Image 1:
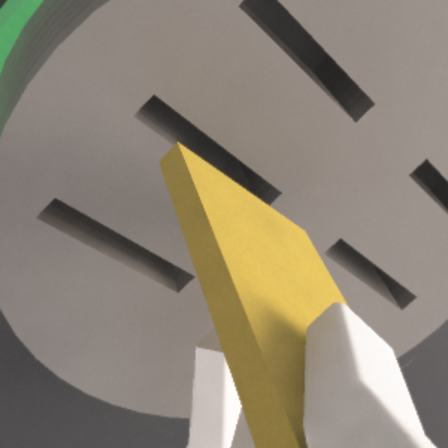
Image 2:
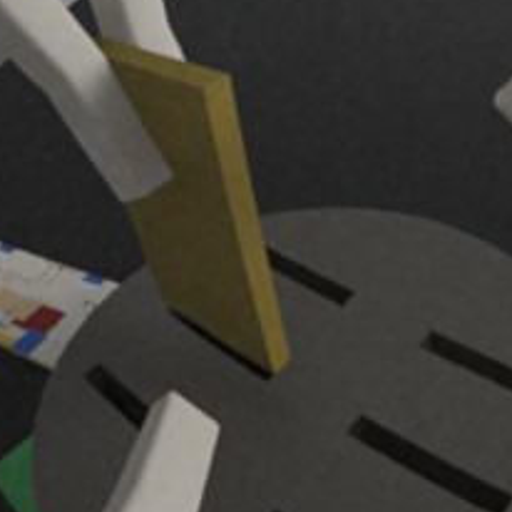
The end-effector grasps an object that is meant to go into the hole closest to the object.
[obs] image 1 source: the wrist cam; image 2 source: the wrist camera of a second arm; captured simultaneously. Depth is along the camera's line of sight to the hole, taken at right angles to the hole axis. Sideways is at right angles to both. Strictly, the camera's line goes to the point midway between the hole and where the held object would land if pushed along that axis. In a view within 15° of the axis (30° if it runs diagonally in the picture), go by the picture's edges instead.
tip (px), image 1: [237, 198]
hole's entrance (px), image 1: [214, 157]
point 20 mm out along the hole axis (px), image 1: [237, 208]
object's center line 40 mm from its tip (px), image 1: [298, 326]
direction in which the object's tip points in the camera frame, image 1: [-0.36, -0.57, 0.74]
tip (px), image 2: [222, 329]
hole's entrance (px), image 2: [219, 337]
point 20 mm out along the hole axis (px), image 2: [202, 287]
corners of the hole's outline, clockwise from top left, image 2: [163, 309], [179, 296], [283, 366], [266, 382]
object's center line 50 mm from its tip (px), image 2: [172, 170]
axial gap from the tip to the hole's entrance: 9.4 mm
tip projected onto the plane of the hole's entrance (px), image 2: [230, 351]
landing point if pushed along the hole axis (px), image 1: [227, 176]
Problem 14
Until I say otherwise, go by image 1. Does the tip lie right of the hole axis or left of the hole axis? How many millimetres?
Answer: right, 0.9 mm
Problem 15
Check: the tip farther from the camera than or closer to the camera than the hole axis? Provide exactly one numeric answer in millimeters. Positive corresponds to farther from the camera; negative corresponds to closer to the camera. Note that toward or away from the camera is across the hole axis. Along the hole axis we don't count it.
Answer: 6.0
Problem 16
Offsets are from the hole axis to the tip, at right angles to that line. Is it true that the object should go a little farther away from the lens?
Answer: No
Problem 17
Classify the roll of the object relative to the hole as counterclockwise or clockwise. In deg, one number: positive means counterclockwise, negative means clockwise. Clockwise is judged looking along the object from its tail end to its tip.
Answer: 1
